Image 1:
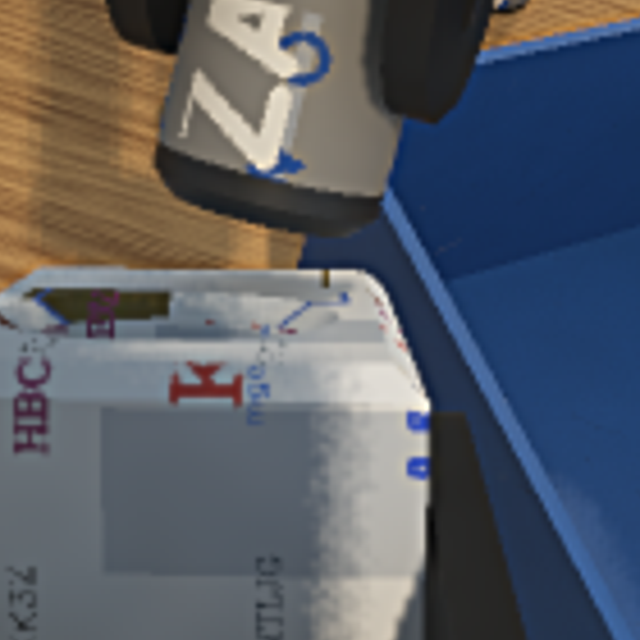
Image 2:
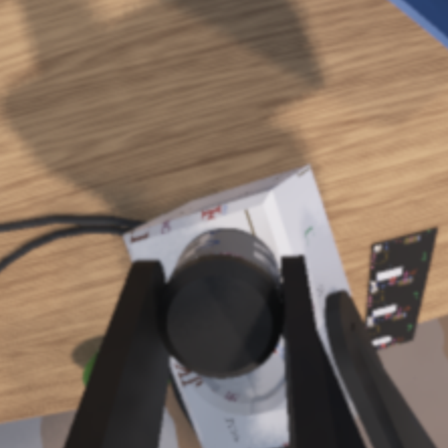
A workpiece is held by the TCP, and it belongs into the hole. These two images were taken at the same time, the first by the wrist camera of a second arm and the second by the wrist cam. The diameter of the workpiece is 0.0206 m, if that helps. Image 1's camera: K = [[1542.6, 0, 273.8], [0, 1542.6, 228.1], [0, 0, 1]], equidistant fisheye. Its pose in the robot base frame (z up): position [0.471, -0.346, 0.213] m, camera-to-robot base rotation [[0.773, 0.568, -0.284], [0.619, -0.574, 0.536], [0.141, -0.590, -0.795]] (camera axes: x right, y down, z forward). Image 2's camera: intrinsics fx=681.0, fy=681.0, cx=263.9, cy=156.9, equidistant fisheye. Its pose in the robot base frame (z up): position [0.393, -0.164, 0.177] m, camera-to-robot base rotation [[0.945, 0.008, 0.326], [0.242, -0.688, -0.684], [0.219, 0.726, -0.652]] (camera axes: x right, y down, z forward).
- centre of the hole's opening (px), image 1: (164, 314)
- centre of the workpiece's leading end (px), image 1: (260, 211)
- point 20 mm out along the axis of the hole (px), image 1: (164, 51)
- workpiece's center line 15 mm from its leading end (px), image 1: (300, 46)
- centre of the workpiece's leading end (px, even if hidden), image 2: (227, 276)
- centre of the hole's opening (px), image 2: (238, 360)
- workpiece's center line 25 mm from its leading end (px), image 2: (220, 317)
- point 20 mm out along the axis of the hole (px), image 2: (209, 400)
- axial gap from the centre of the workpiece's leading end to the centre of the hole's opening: 6.5 mm
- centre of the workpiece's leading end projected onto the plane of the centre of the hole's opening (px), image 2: (236, 267)
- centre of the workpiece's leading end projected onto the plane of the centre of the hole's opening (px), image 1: (259, 283)
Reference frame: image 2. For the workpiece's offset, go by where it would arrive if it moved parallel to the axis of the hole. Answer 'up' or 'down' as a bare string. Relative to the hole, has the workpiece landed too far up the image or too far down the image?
up
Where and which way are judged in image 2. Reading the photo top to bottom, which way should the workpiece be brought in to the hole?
Toward the bottom
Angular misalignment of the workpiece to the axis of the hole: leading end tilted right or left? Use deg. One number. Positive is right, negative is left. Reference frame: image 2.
-14
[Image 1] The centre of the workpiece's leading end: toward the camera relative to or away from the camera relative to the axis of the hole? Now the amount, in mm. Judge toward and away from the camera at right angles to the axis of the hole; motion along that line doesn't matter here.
away, 19.5 mm
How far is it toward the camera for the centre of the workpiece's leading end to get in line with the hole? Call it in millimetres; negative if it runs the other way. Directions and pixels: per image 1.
19.5
